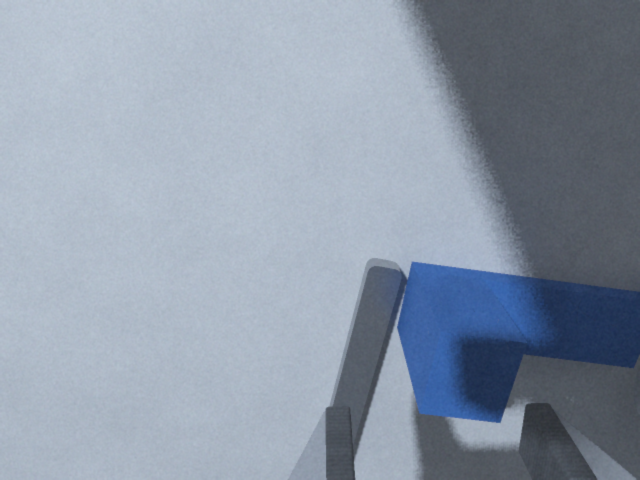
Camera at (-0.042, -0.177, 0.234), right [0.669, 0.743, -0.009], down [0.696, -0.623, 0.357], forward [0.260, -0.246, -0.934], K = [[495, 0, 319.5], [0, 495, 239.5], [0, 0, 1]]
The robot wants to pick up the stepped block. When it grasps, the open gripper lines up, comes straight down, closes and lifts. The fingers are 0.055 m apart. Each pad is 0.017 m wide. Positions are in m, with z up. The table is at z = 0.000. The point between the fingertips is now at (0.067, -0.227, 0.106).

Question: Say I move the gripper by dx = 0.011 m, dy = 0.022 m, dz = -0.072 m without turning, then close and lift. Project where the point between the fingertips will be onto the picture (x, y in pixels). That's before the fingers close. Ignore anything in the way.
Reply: (456, 304)

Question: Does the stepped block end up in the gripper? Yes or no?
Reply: Yes

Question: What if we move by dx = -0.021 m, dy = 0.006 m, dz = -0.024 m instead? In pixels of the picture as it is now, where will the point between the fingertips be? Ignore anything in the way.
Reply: (398, 338)

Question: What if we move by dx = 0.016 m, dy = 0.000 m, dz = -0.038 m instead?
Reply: (440, 386)

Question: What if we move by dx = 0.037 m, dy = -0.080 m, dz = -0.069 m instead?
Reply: (327, 458)

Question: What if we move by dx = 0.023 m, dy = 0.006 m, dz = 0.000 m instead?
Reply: (492, 459)

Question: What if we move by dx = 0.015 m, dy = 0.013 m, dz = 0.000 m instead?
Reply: (495, 435)

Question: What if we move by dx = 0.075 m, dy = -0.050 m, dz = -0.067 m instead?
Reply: (419, 474)

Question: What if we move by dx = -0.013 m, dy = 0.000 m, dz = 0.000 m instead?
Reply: (410, 404)
